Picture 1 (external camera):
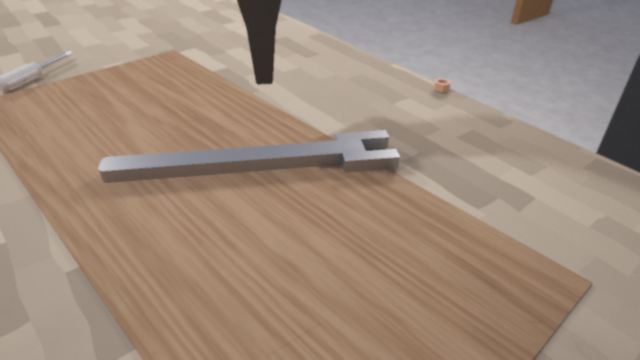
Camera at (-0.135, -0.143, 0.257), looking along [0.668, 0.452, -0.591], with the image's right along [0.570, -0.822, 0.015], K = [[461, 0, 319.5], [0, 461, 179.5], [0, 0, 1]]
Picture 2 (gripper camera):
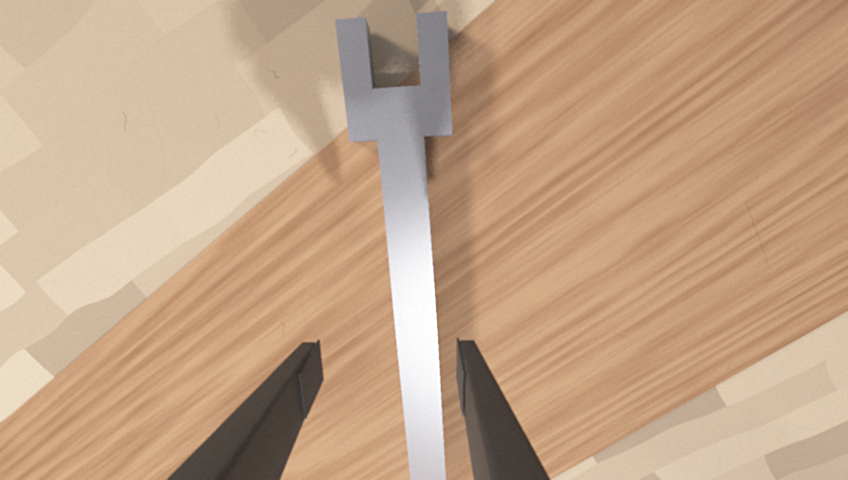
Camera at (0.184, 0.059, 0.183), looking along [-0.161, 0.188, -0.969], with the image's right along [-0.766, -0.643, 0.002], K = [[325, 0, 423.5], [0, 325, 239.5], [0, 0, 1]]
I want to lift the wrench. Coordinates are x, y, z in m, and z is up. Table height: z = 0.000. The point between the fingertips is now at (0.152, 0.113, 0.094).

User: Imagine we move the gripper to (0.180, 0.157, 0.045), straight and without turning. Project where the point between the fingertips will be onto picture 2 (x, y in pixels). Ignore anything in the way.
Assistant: (294, 326)

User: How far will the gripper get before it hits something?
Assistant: All the way

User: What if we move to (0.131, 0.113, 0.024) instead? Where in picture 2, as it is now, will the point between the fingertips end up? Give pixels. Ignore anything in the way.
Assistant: (434, 302)

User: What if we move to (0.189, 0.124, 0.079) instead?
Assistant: (288, 295)
